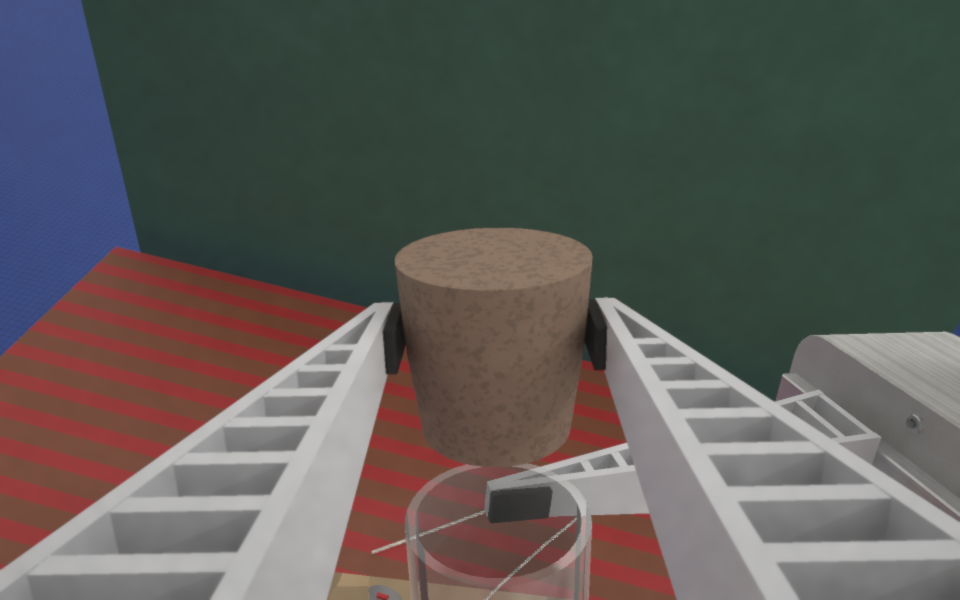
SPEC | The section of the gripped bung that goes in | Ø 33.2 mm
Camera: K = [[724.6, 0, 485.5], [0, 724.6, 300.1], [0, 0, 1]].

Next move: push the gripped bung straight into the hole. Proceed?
No. Shift the gripped bung 2.4 mm closer to the camera. Then guide it straight in.
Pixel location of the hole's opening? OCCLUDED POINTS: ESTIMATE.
(498, 516)
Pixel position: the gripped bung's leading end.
(496, 424)
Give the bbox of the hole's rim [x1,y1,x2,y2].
[415, 466, 581, 577]
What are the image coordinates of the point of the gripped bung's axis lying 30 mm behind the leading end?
(493, 281)
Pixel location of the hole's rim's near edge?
(499, 578)
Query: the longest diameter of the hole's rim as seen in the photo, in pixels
166 px
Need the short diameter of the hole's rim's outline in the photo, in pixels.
111 px
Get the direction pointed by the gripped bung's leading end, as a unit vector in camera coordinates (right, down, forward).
[0.02, 0.93, 0.37]
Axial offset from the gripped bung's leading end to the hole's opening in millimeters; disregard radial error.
20.6 mm
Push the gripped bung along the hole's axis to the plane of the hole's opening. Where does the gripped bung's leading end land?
(498, 508)
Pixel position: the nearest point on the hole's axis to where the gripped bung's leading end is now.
(496, 431)
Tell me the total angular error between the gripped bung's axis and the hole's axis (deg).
2°
